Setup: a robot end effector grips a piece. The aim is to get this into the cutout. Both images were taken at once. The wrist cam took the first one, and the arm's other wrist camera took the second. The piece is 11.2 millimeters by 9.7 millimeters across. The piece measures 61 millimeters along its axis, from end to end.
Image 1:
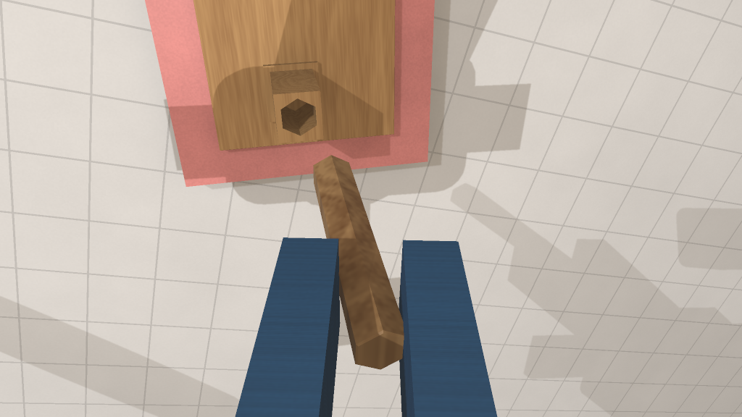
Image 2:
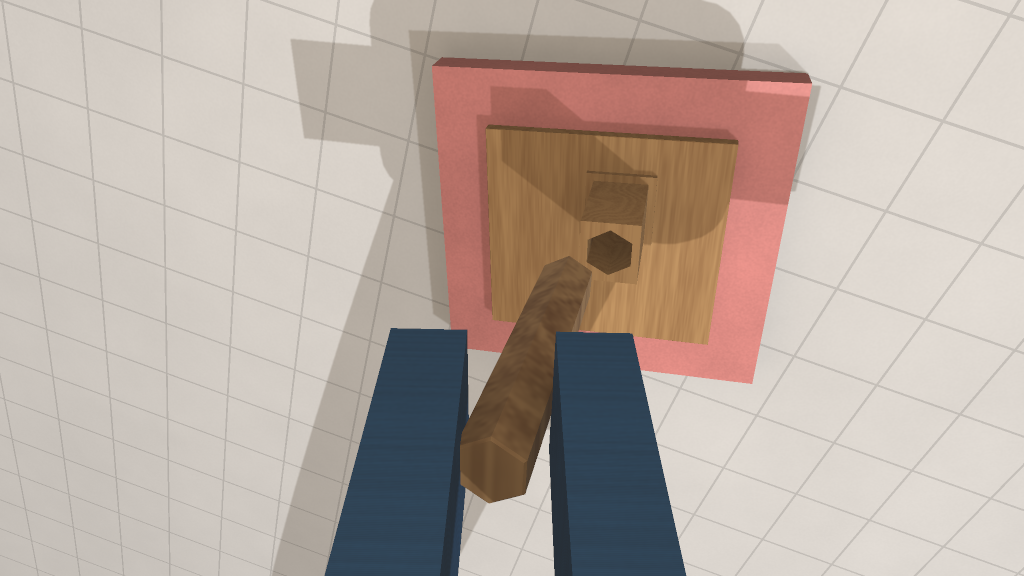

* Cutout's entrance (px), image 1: (299, 117)
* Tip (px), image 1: (331, 171)
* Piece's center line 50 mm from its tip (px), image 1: (369, 307)
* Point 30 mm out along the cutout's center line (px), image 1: (308, 159)
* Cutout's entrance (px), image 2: (609, 253)
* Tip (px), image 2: (567, 280)
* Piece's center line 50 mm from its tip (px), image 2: (509, 422)
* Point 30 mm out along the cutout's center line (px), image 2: (592, 324)
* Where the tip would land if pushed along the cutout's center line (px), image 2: (584, 225)
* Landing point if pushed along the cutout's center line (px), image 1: (320, 136)

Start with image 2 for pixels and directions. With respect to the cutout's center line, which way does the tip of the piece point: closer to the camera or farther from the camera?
Farther

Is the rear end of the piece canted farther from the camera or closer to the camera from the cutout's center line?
Closer

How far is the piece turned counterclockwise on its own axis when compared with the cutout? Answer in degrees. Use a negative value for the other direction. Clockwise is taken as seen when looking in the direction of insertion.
-1.9

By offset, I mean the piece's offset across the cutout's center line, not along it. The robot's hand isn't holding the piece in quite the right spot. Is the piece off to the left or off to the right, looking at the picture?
It's off to the left.

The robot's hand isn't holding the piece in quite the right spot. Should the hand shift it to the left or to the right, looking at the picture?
It should shift it to the right.

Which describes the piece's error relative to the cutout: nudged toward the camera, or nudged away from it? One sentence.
It's nudged toward the camera.
